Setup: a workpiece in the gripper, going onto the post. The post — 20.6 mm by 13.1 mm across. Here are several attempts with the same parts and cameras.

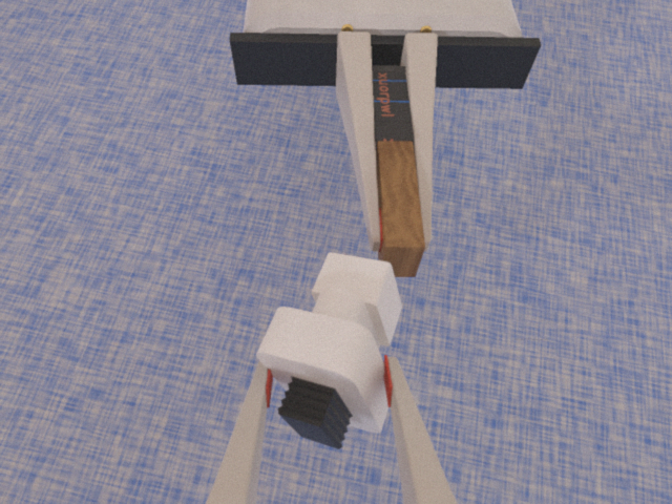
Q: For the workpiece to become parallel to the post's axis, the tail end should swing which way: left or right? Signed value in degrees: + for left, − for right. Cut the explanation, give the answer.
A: -20

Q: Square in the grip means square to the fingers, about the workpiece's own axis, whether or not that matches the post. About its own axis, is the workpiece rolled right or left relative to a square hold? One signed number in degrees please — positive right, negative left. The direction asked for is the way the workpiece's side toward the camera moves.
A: -16

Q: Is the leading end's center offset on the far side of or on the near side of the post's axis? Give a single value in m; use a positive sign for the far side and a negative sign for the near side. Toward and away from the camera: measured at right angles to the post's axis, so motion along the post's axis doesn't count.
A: +0.0003
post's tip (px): [401, 262]
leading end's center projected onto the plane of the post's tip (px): [365, 265]

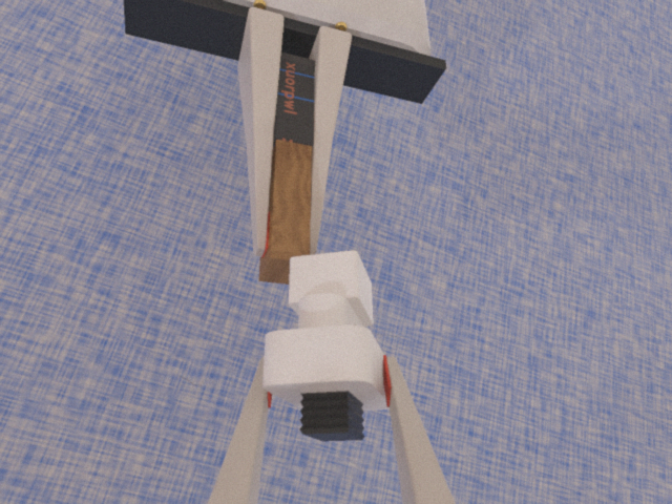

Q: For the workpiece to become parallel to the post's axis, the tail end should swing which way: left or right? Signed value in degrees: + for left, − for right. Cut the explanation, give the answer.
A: 0

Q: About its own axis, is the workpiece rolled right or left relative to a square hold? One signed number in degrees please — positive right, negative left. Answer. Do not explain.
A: -15

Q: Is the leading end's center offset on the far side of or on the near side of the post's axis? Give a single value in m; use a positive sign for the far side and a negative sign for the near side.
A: -0.0018
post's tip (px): [283, 272]
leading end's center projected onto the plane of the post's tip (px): [333, 271]
